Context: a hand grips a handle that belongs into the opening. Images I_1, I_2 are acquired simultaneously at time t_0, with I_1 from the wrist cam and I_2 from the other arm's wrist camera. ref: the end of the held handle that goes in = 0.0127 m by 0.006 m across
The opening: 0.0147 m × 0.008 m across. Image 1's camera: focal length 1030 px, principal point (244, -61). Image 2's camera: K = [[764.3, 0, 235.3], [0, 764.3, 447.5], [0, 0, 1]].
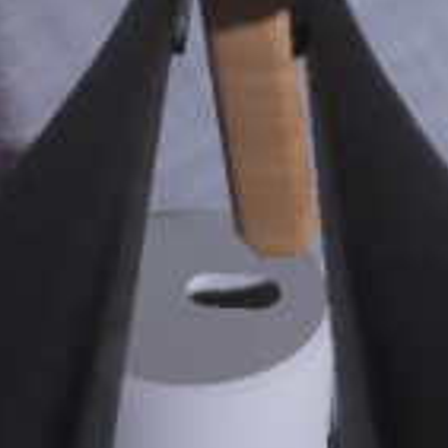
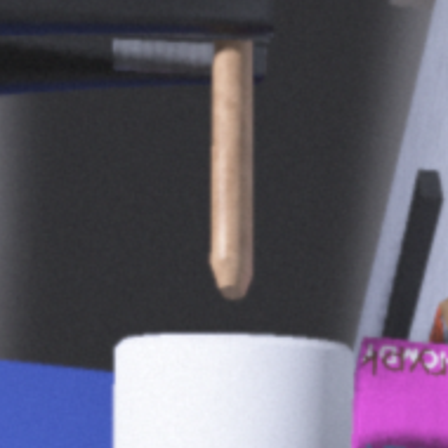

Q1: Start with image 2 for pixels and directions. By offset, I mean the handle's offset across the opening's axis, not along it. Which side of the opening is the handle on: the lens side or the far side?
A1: the lens side
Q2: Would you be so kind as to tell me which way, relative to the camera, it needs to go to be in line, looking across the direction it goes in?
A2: Away from the camera
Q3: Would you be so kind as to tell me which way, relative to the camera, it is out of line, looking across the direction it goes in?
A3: Toward the camera
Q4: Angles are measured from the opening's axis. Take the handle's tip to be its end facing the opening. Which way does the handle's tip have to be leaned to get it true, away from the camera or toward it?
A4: Away
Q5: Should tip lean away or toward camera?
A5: away
